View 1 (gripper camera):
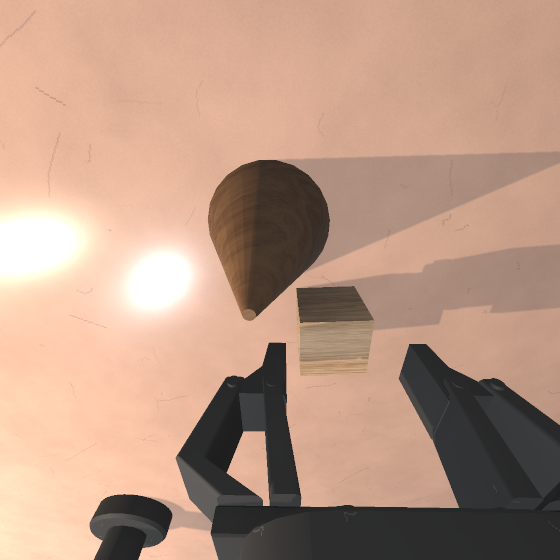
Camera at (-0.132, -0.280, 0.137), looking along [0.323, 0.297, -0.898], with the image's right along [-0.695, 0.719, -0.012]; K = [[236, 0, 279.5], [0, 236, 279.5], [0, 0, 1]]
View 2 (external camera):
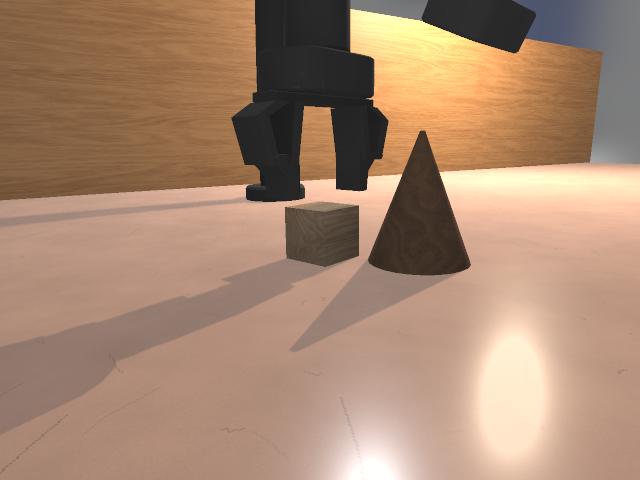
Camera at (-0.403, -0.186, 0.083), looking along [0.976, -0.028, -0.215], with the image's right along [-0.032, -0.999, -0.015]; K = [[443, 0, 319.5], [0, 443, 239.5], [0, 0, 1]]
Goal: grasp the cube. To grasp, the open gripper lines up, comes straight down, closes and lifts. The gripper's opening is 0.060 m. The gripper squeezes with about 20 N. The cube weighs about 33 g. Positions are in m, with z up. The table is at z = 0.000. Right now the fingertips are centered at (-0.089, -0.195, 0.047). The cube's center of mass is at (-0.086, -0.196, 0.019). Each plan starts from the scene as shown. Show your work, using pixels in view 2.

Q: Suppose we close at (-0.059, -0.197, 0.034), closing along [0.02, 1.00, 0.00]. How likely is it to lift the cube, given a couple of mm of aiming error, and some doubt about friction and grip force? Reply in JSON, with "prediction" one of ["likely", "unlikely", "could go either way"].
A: Open fingertips: (282, 207) and (359, 206)
Their height above the table: 0.034 m
Way in: clear.
The fingers overlap it by 0.004 m from their tips.
They meet a corner or a slope.
That's too steep for friction to hold.
Answer: {"prediction": "unlikely"}

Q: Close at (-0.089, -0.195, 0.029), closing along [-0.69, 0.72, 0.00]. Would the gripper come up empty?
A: Open fingertips: (289, 224) and (347, 213)
Their height above the table: 0.029 m
Way in: clear.
The fingers overlap it by 0.009 m from their tips.
Width at the pads: 0.037 m
Once gripped, the pads press on it head-on.
Weight: about 33 g
Center of mass: (322, 231), 0.001 m horizontally from the middle of where it's gripped
The pads can hold that.
Answer: No

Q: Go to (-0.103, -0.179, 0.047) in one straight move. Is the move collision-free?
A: Path of the gripper's tip: (319, 193) to (297, 196)
Height above the table: 0.047 m to 0.047 m
Nothing is in the way.
Answer: Yes

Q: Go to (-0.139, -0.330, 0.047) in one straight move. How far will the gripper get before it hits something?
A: Path of the gripper's tip: (319, 193) to (543, 199)
Height above the table: 0.047 m to 0.047 m
After 0.031 m, a finger hits the cone at (402, 192).
Answer: About 0.031 m

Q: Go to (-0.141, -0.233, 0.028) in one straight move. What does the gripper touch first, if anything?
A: Path of the gripper's tip: (319, 193) to (386, 233)
Height above the table: 0.047 m to 0.028 m
After 0.028 m, a finger hits the cone at (392, 203).
Answer: The cone
